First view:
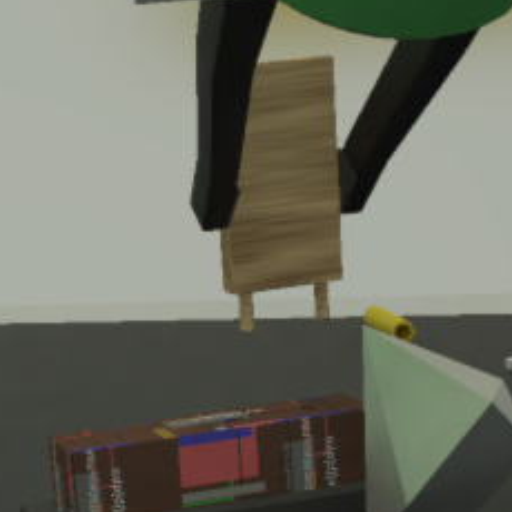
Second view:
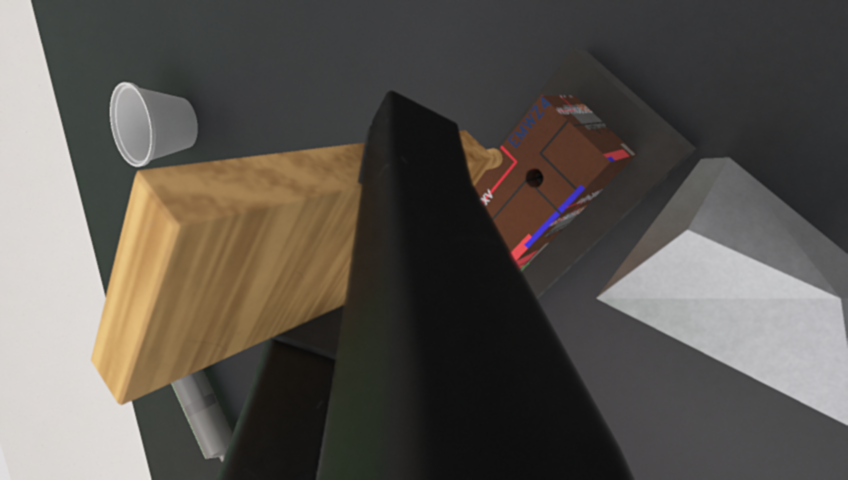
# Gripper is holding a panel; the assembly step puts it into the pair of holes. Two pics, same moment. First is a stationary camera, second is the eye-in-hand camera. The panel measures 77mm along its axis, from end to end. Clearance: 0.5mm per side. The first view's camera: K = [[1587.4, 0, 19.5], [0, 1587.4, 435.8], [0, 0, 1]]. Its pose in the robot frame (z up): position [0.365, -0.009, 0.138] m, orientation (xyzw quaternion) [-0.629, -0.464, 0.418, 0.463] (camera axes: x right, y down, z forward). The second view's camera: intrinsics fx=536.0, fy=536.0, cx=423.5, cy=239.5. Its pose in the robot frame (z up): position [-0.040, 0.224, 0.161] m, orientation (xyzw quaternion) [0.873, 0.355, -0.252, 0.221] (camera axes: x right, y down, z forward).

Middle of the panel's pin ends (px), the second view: (465, 198)
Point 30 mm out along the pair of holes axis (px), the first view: (263, 314)
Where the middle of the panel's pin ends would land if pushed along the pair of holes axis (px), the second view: (517, 184)
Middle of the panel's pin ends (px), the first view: (285, 325)

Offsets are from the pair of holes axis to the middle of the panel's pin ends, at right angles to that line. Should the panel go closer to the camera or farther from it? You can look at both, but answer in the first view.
Closer

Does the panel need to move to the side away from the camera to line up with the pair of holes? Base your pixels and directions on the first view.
No

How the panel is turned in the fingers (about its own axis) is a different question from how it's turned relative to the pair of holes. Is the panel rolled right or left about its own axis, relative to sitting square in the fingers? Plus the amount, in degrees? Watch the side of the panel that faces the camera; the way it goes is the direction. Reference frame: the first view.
Left, 0.5°

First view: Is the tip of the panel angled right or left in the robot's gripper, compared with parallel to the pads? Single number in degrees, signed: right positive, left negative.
+0.4

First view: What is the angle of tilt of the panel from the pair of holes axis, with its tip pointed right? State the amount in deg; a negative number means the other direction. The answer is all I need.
-0.4
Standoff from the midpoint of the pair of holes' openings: 25.5 mm
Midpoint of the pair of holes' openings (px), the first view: (269, 413)

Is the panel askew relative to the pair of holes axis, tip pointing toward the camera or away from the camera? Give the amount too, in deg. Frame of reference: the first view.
Away, 1.3°
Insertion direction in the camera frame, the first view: [0.10, 0.97, 0.22]
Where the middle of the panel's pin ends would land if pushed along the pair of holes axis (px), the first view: (290, 408)
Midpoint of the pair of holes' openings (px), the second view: (506, 210)
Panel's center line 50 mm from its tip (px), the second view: (299, 250)
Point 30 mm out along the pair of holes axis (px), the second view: (444, 231)
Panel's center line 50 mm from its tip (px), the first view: (276, 155)
